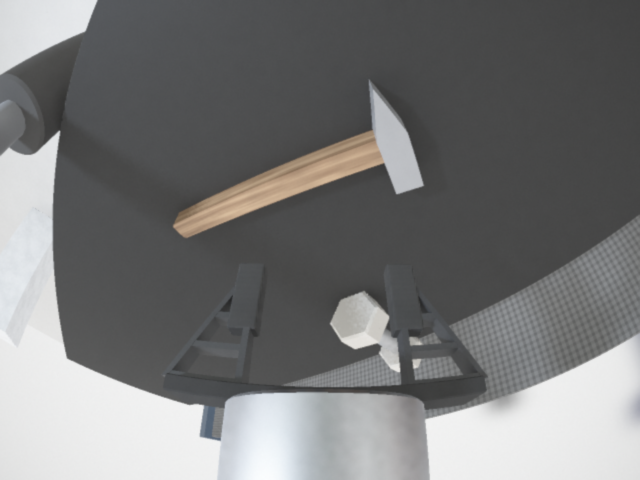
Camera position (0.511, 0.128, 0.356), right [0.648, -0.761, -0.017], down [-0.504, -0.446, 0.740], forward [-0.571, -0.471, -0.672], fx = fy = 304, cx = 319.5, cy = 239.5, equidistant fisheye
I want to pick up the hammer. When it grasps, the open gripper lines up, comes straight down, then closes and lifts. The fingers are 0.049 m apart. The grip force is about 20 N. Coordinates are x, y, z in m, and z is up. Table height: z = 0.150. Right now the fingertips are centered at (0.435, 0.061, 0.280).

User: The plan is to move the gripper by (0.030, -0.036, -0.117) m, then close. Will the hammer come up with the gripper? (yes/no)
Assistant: yes

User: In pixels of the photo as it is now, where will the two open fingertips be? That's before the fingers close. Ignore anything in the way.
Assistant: (358, 135) and (424, 138)

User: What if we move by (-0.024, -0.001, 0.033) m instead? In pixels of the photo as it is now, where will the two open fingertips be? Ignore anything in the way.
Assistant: (231, 357) and (349, 361)

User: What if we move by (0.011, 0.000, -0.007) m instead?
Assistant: (283, 243) and (401, 243)

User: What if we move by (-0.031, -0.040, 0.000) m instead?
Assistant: (299, 323) and (387, 323)

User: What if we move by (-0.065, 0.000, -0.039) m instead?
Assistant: (221, 265) and (296, 266)

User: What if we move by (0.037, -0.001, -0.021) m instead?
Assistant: (327, 184) and (445, 188)

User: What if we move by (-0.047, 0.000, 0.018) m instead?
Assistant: (214, 338) and (312, 343)

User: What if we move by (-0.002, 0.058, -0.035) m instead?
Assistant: (171, 154) and (276, 147)

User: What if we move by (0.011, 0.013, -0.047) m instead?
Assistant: (271, 170) and (372, 171)
